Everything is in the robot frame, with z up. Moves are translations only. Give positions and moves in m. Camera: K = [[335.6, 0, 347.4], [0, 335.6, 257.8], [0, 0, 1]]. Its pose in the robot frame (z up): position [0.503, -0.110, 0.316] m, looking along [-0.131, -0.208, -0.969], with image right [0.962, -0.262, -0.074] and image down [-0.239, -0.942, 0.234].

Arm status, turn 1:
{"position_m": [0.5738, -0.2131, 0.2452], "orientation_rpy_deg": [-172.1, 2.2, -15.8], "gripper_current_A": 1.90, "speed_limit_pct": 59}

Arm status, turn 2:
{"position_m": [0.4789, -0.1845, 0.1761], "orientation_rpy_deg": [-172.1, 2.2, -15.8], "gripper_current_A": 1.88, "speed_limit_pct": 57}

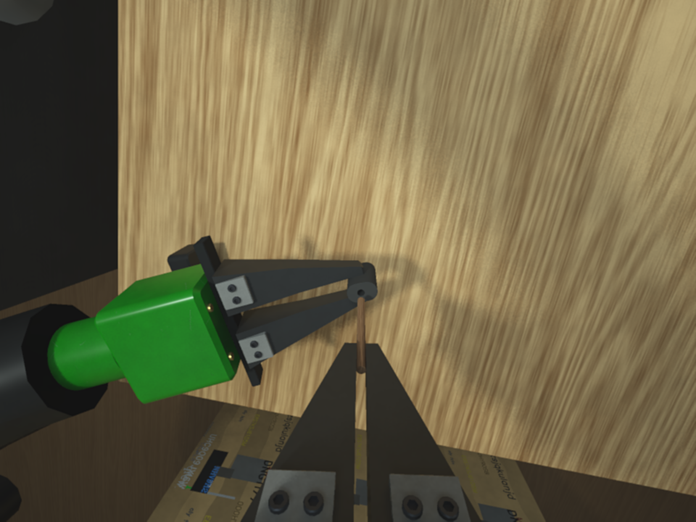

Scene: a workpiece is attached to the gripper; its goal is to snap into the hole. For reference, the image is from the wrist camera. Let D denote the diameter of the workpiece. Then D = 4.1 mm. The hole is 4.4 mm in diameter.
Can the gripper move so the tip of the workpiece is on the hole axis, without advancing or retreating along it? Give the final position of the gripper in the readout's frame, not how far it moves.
[0.4789, -0.1845, 0.1761]
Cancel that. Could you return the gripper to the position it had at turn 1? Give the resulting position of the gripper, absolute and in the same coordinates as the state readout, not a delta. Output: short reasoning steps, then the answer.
Now at [0.4789, -0.1845, 0.1761]
Move by [0.0949, -0.0286, 0.0691]
x: 0.4789 + 0.0949 = 0.5738
y: -0.1845 - 0.0286 = -0.2131
z: 0.1761 + 0.0691 = 0.2452
Answer: [0.5738, -0.2131, 0.2452]
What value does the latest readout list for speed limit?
57%
